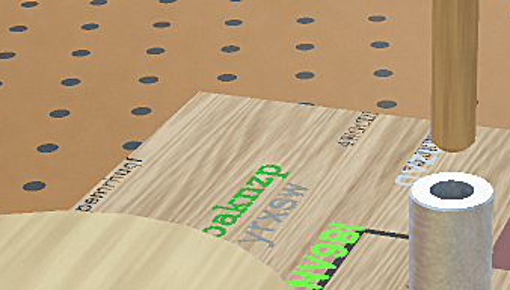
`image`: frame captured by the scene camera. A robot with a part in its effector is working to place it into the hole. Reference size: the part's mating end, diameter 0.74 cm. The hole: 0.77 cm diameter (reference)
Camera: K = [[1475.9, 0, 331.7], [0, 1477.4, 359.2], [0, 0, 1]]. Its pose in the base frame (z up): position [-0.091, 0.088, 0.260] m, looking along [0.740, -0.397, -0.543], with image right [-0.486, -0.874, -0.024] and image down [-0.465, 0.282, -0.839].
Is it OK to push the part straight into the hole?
Yes. It's lined up and straight, so guide it straight in.
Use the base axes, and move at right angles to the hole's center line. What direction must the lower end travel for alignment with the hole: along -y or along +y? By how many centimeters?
0.00 cm
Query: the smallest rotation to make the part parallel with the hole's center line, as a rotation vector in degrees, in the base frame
[0, 0, 0]
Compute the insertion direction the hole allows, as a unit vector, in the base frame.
[0.00, 0.00, -1.00]
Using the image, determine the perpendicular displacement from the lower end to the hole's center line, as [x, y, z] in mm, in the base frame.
[0.0, 0.0, 0.0]
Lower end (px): [453, 146]
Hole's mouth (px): [451, 190]
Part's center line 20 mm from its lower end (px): [455, 30]
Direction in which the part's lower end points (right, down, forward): [0.03, 0.84, 0.54]
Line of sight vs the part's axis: 65°
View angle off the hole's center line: 64°
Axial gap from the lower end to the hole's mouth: 0.81 cm
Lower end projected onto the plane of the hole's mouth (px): [452, 190]
